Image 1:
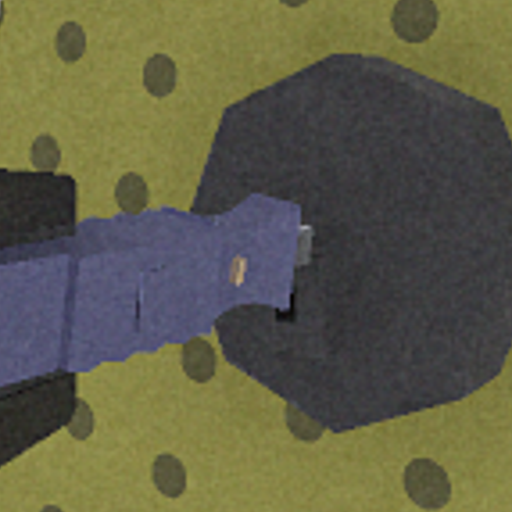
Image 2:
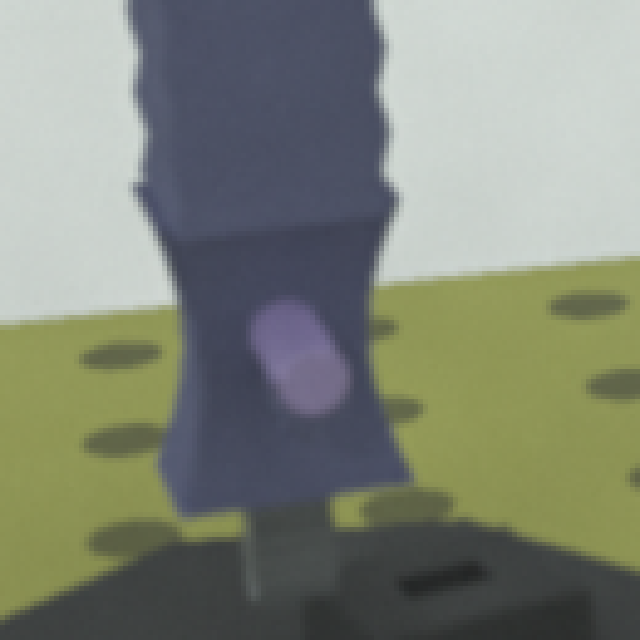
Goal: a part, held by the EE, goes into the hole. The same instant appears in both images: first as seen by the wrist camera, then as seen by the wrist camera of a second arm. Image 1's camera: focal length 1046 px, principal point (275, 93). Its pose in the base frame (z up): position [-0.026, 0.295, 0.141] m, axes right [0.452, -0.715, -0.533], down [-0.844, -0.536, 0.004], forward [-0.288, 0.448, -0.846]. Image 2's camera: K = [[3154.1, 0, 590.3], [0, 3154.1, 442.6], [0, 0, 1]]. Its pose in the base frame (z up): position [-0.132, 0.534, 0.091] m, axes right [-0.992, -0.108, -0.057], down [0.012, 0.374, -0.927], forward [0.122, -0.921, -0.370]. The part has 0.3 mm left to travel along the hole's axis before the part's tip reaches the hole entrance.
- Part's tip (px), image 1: (303, 243)
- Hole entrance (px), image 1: (285, 302)
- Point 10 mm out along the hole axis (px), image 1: (248, 314)
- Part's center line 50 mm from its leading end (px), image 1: (44, 299)
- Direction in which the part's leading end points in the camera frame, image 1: [0.59, -0.01, 0.81]
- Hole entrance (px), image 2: (442, 579)
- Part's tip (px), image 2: (292, 589)
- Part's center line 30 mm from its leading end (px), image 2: (262, 156)
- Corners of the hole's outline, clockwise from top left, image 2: (391, 580), (473, 560), (494, 577), (411, 598)
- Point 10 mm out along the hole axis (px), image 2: (431, 437)
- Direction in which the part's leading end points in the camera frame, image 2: [0.02, 0.90, 0.43]
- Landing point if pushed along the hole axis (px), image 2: (293, 593)
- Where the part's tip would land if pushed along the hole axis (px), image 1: (304, 243)
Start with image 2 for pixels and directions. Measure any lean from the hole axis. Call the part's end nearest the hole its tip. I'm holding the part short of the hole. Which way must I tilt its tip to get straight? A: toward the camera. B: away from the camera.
A
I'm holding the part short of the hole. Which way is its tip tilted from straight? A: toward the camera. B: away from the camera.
B
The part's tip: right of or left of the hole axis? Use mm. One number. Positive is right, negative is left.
-9.8
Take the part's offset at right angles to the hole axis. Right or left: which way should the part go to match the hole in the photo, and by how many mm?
Right, 9.8 mm
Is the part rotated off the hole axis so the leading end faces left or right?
Left
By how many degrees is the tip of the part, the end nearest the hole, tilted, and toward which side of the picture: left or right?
2° to the left
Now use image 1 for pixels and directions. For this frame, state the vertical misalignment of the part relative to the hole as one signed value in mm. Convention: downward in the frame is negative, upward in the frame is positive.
+7.7 mm
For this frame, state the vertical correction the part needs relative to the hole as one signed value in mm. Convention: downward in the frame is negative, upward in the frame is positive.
-7.7 mm
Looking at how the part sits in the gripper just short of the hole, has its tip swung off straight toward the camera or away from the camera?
Its tip has swung 4° toward the camera.
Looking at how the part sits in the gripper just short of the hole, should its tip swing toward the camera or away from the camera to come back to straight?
Its tip should swing 4° away from the camera.
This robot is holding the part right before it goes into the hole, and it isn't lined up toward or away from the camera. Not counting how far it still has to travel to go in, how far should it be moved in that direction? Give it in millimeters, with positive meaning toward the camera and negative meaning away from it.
-6.1 mm
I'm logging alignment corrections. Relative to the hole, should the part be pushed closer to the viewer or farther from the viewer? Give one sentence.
It should be pushed farther from the viewer.
